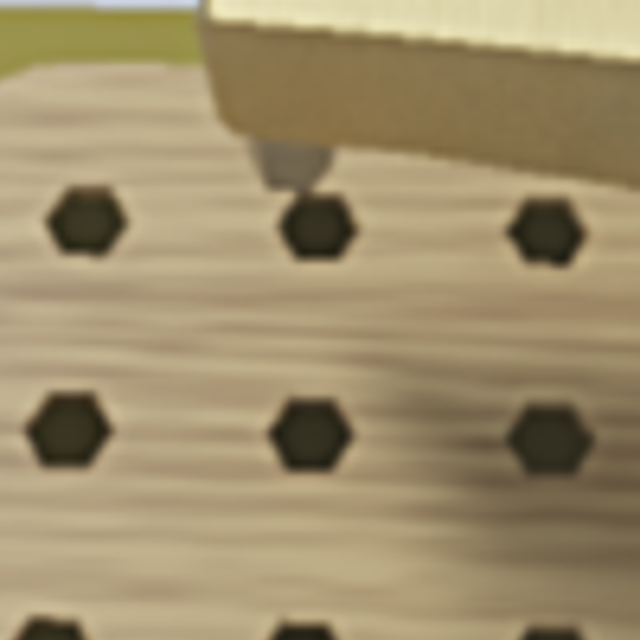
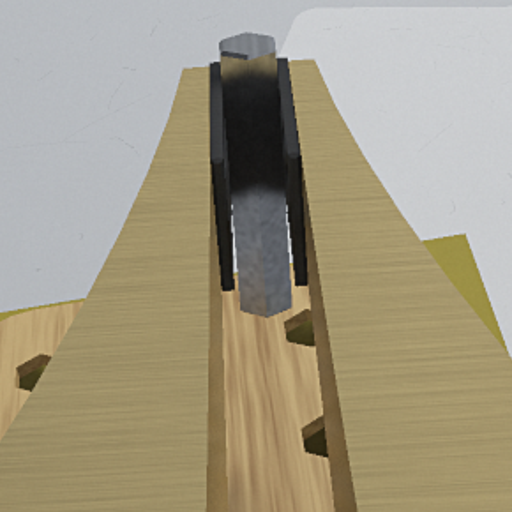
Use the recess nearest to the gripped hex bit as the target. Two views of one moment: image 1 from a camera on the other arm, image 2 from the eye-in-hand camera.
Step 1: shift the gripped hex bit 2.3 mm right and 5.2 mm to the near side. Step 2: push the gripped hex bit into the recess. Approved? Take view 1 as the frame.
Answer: No. That move goes the wrong way. Swing the gripped hex bit's top 6 degrees right and 6 degrees to the near side, pivoting on its tip. Turn it 3 degrees counterclockwise, as seen from its top. Move the gripped hex bit 2.3 mm right and 5.2 mm to the far side. Then slide it straight in.
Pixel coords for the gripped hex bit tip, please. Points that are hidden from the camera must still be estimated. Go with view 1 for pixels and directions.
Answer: (294, 162)
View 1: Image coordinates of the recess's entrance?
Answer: (318, 226)
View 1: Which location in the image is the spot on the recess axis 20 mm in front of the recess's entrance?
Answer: (320, 128)
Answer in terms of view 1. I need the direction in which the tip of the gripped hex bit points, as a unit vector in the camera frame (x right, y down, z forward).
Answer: [0.04, 0.66, 0.75]
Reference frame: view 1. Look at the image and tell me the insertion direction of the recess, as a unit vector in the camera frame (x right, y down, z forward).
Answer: [-0.07, 0.59, 0.81]
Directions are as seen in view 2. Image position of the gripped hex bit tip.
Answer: (266, 303)
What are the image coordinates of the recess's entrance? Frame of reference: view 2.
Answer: (329, 435)
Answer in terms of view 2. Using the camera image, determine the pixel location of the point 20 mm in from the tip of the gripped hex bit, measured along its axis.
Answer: (256, 169)
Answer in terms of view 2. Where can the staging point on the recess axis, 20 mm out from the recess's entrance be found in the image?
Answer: (310, 327)
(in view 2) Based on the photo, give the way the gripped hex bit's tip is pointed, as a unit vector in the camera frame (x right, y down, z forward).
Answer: [0.08, 0.92, 0.39]
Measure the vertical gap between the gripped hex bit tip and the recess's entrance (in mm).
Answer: 23.4 mm
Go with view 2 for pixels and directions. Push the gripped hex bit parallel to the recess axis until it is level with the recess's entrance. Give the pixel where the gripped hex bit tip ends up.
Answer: (290, 430)
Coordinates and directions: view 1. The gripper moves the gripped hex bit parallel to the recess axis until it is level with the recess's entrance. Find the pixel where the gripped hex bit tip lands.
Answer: (293, 276)
